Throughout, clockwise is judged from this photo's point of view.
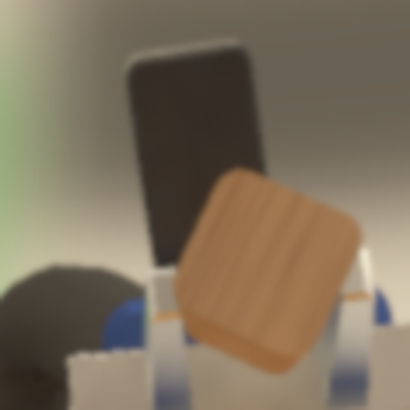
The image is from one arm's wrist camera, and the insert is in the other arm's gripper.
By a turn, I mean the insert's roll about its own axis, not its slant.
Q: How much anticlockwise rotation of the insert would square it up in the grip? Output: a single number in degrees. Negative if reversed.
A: 31
